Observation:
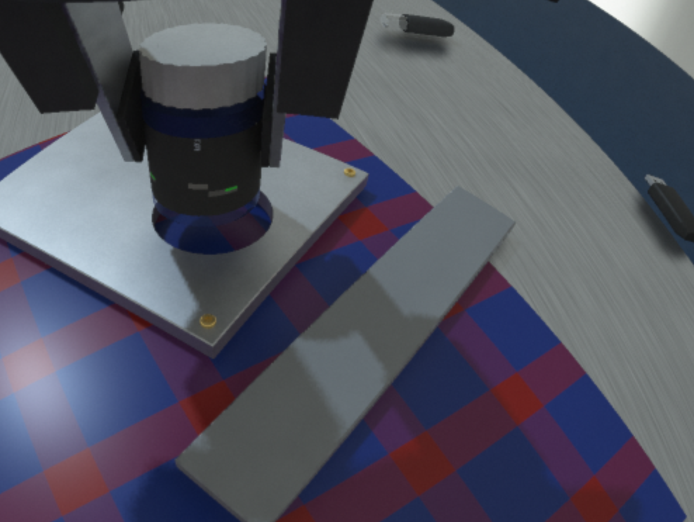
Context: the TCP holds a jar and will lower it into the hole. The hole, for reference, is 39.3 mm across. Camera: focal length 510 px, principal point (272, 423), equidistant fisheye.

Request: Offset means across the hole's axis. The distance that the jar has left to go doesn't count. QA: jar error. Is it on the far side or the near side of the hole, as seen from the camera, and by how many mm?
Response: Far side, 2 mm
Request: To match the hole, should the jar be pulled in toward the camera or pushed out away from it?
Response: Pulled in
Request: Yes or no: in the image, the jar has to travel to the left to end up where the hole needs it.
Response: No
